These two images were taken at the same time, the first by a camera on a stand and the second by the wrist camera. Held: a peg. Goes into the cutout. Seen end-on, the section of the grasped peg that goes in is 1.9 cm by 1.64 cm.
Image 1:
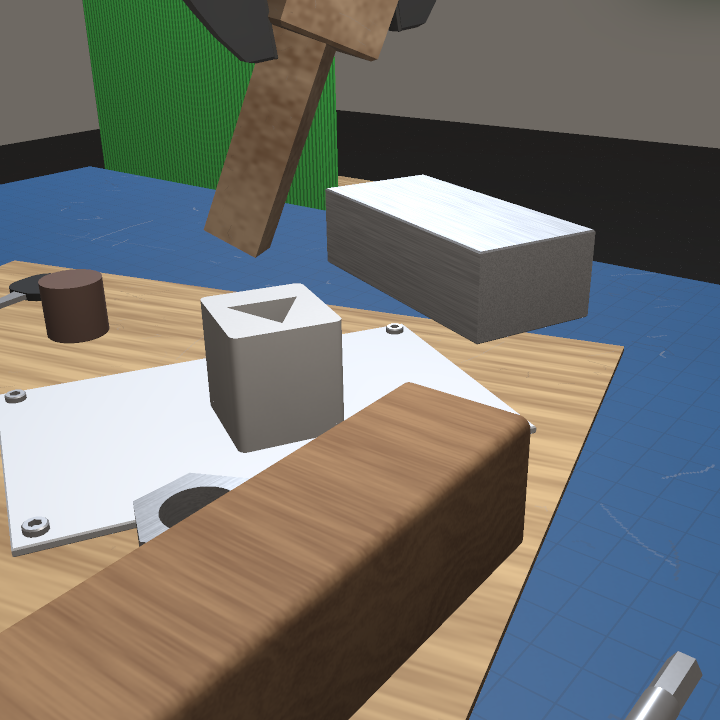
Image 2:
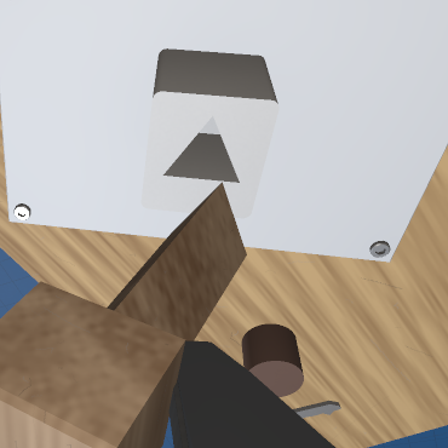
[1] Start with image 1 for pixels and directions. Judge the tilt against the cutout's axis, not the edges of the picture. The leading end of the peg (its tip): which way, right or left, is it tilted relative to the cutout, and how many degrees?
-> Left, 22°
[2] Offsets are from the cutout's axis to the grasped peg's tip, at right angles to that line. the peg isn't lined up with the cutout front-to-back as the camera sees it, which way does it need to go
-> forward, toward the camera
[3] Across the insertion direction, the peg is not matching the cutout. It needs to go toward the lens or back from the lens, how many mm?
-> Toward the lens, 8 mm.
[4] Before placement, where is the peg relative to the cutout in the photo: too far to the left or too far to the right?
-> It's too far to the left.
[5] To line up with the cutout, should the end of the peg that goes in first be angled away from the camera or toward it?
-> away
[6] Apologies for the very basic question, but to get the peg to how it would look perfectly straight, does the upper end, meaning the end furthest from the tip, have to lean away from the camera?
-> No
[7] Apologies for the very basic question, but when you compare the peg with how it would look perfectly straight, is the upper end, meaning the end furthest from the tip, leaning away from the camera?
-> Yes
